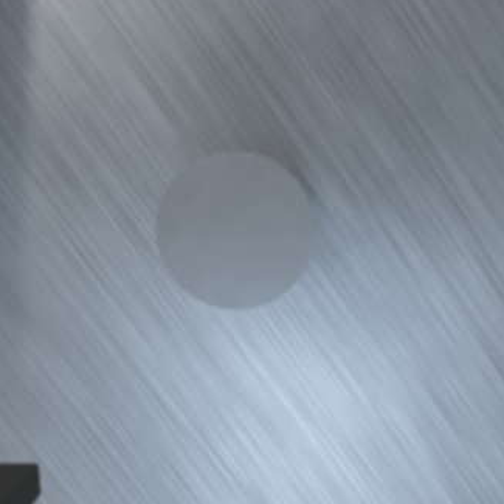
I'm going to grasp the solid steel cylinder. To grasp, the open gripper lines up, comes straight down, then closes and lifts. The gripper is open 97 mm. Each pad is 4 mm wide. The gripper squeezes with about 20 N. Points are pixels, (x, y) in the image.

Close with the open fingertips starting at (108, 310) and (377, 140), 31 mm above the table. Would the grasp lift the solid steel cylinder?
Yes
